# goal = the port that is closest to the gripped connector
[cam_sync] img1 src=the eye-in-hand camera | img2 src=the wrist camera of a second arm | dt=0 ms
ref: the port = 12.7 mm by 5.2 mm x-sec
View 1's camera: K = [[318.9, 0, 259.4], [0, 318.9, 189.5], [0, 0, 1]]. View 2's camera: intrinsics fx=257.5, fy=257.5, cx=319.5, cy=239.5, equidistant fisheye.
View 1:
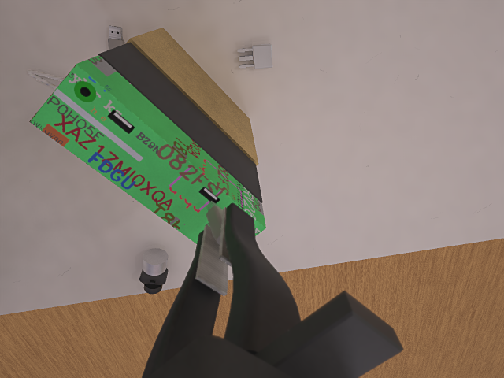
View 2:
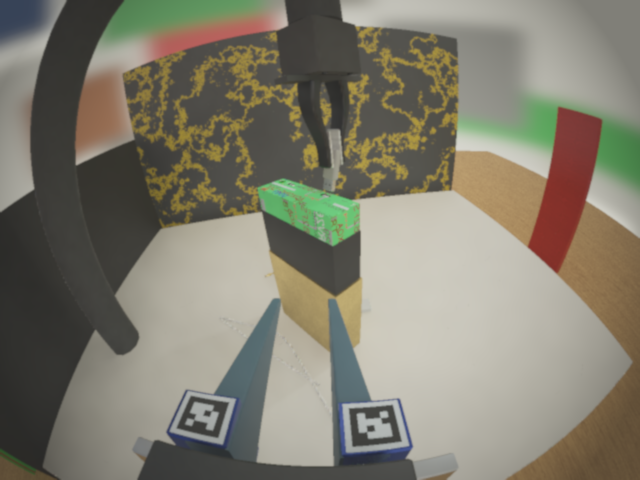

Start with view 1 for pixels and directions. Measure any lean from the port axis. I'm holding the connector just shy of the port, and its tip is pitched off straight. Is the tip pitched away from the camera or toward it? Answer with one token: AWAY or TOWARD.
AWAY
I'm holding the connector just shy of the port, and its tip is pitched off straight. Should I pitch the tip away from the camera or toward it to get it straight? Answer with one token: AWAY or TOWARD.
TOWARD
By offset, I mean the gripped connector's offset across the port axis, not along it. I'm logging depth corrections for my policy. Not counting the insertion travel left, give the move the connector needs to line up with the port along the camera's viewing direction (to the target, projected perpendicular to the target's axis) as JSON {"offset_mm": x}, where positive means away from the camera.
{"offset_mm": -4}
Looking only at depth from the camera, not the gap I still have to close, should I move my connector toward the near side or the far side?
Toward the near side.
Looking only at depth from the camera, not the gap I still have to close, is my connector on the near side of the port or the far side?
It's on the far side.
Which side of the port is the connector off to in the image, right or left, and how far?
Right, 5 mm
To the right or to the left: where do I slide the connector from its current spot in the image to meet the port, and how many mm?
To the left, 5 mm
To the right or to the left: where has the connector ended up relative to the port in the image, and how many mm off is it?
To the right, 5 mm
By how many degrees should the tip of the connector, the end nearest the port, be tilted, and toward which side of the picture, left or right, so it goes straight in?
10° to the right
